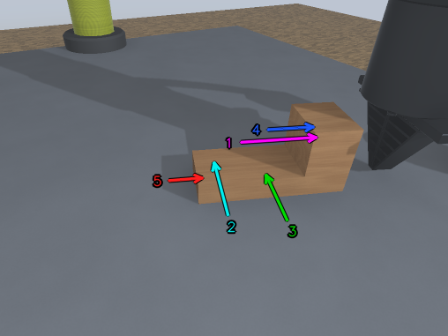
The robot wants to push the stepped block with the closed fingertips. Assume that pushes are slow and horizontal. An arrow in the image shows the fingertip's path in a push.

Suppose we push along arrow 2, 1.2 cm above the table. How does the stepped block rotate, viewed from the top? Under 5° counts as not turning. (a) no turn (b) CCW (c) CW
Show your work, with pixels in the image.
The push goes from [228, 215] to [214, 162].
In the image, it goes mostly up.
The center of mass is at [286, 157]. Projected to the push's height, it's at [285, 164].
The push's line passes left of the center of mass.
Pushing up, left of the center of mass, turns it clockwise.
Answer: c
